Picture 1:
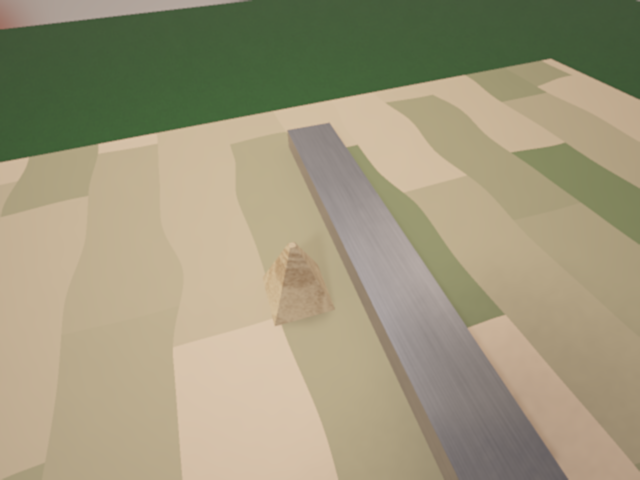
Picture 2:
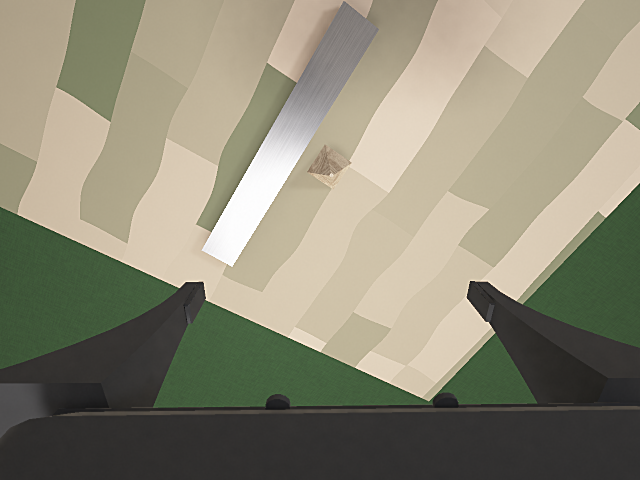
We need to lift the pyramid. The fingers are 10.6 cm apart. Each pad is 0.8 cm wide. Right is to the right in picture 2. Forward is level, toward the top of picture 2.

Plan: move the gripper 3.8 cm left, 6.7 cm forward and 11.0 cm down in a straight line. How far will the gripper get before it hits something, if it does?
All the way
